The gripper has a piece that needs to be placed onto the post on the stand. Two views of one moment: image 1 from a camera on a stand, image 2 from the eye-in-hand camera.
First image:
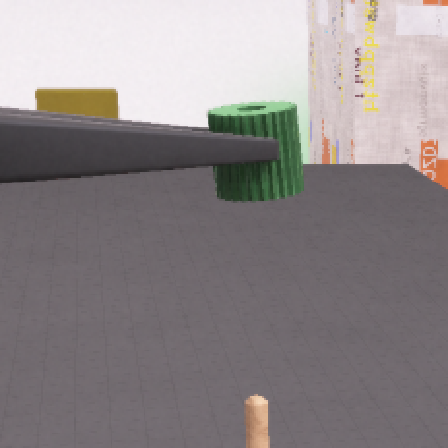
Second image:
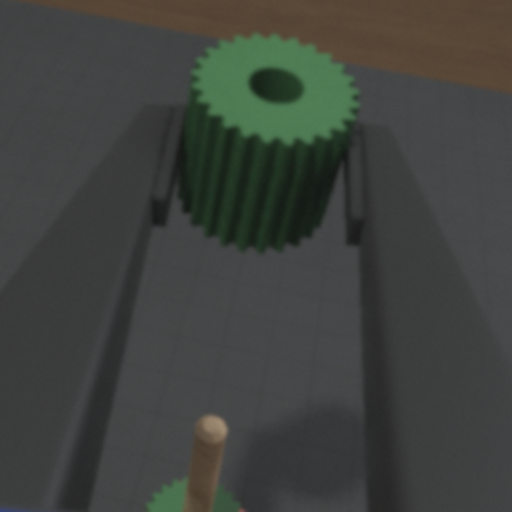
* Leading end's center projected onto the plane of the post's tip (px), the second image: (214, 413)
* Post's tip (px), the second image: (211, 425)
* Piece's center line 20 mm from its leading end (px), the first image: (251, 112)
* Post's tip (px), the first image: (256, 397)
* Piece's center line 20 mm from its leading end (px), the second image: (274, 91)
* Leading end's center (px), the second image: (251, 194)
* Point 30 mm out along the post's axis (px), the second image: (230, 317)
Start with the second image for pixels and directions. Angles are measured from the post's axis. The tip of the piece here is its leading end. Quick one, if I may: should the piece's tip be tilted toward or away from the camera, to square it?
Toward
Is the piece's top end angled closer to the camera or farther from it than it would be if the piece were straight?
It's angled closer to the camera.
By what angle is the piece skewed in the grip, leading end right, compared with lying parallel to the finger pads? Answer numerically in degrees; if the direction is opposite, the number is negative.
-5.2
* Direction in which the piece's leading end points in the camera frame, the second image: [-0.13, 0.71, 0.70]
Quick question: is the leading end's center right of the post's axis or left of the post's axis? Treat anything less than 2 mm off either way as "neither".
neither
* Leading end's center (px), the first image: (261, 192)
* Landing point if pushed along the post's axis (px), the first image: (265, 396)
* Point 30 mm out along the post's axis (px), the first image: (253, 286)
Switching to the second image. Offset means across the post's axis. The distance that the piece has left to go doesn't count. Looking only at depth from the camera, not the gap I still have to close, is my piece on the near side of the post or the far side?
It's on the far side.
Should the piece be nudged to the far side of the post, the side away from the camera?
No
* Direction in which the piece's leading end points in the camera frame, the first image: [0.05, 0.92, 0.39]
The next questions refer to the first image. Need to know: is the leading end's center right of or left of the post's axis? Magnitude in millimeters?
Right, 3 mm
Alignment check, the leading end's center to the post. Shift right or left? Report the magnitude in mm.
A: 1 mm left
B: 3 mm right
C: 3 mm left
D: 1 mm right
C
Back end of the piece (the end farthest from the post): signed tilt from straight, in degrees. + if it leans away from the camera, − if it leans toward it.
-2.7°
